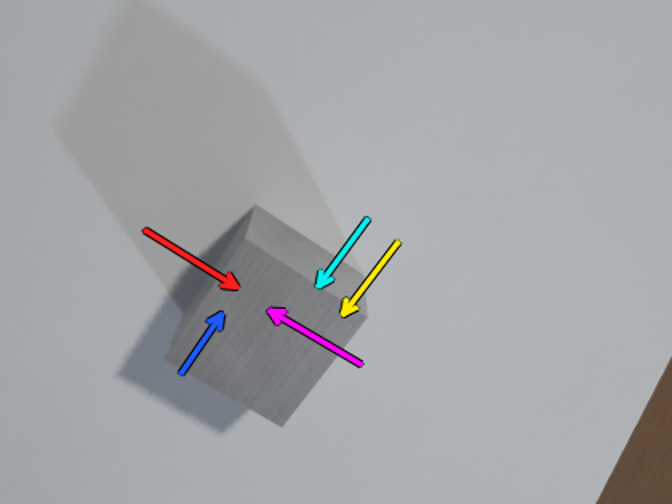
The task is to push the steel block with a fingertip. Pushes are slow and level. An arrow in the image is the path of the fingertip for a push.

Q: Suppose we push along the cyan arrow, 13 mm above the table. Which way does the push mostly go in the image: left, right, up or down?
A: down

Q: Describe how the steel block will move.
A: It slides, and turns clockwise by about 5° (seen from above).
